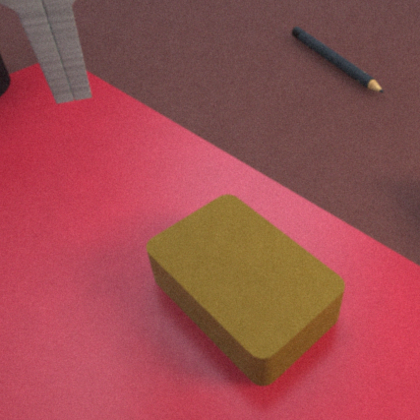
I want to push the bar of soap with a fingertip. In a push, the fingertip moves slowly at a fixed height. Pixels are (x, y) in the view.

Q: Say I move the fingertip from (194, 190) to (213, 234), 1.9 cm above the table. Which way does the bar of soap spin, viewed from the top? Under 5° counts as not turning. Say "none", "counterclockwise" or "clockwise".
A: none
